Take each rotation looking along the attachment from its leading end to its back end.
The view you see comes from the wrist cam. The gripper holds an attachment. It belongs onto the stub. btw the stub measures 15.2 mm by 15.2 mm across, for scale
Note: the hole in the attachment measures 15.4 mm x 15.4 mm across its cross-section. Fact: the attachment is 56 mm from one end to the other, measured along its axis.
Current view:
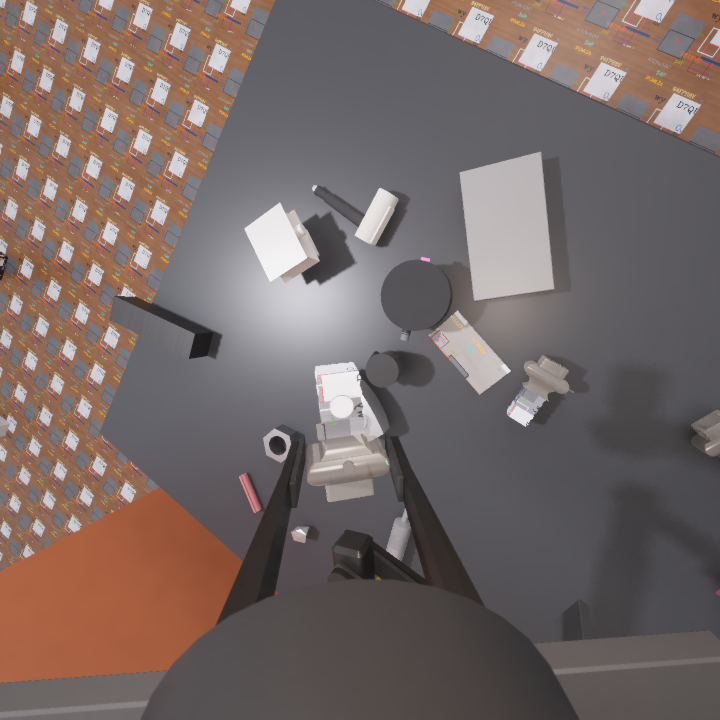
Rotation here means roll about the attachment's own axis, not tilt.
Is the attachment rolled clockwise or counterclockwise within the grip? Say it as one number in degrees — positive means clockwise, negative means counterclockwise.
6
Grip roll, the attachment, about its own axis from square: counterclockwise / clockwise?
Clockwise
